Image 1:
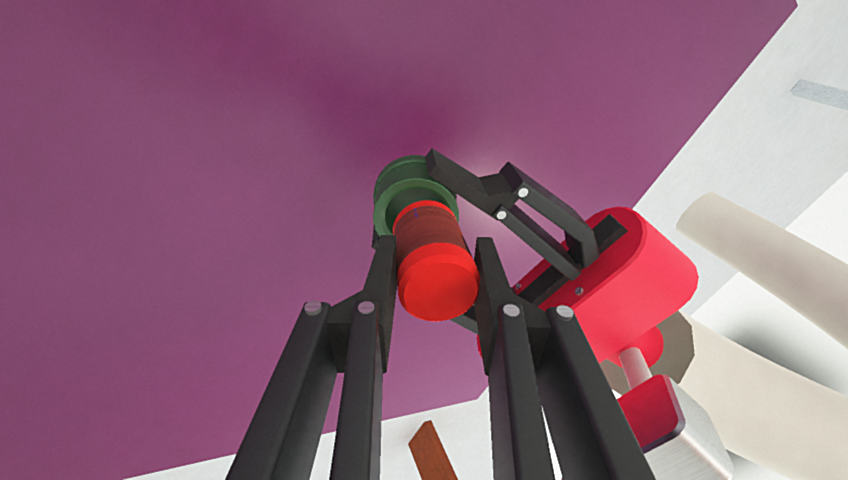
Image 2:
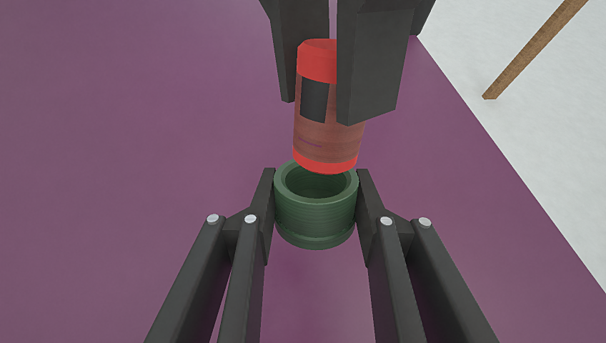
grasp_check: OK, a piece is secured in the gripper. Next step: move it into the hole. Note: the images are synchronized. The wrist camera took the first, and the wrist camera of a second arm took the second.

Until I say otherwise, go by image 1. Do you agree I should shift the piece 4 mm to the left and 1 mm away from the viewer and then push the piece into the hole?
No. Tilt the piece's back end 4° to the left and 2° away from the viewer, pivoting on its leading end. Then make that move, and guide it straight in.
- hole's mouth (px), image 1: (416, 219)
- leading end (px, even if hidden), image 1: (424, 228)
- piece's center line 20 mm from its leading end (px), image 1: (430, 250)
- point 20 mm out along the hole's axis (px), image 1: (417, 241)
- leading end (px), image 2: (324, 158)
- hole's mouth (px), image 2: (315, 176)
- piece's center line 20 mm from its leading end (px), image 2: (329, 118)
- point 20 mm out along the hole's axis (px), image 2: (316, 140)
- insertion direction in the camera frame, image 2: [0.00, 0.83, 0.57]
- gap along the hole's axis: 12 mm
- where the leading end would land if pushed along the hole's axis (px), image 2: (323, 178)
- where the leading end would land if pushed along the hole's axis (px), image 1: (423, 216)
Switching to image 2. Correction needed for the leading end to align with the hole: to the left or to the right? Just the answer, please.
left
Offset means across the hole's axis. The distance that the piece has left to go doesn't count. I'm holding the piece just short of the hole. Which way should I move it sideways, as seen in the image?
Left.
